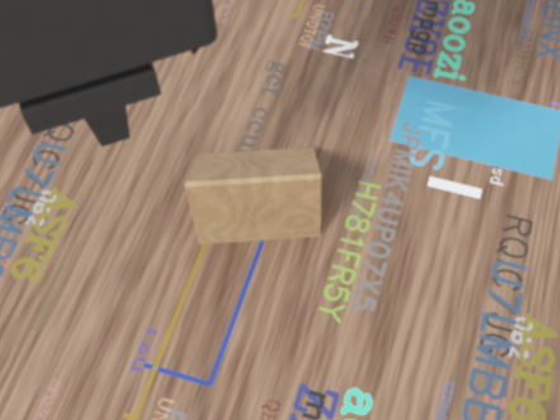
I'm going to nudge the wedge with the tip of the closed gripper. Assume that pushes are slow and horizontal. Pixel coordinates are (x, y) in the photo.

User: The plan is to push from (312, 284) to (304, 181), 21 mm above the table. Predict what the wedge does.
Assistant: It slides, and turns counterclockwise by about 35° (seen from above).

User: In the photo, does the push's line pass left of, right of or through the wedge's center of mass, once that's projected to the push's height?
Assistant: Right of it

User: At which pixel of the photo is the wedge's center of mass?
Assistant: (256, 189)

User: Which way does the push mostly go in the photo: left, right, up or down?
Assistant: up
